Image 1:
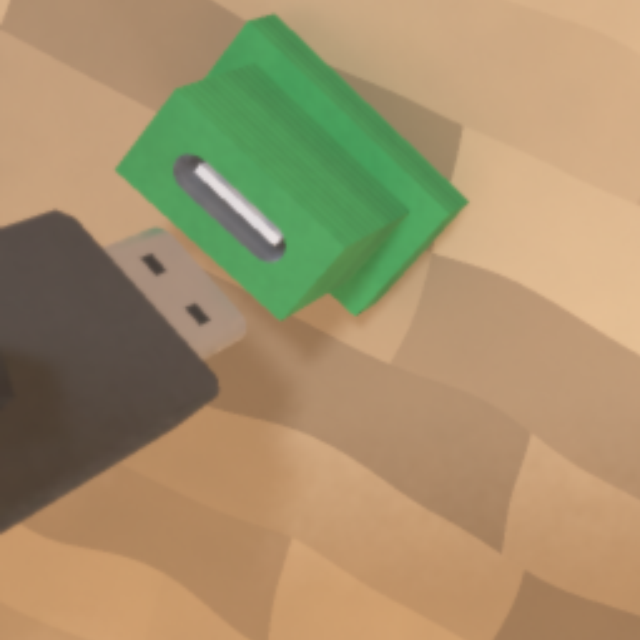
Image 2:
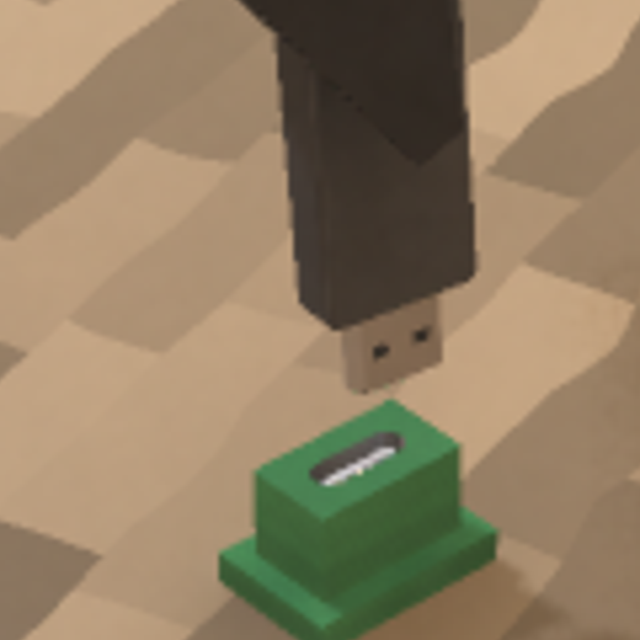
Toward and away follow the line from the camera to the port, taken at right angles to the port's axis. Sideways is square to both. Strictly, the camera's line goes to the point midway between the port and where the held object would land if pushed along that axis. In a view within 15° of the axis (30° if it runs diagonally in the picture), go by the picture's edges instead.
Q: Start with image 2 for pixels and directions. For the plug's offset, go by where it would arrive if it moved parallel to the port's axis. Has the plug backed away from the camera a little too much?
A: Yes

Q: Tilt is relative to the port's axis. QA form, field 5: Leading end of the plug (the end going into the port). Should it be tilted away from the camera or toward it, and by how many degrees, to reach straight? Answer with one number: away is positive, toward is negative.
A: 4°

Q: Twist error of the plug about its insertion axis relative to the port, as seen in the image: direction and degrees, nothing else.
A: clockwise 8°

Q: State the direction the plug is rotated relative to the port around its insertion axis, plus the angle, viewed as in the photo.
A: clockwise, 8°

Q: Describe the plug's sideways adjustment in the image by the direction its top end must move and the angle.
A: Right, 3°

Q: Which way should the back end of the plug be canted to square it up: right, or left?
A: It should be canted right.

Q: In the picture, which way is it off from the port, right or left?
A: right

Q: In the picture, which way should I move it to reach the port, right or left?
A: left

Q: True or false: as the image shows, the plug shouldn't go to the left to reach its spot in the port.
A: False
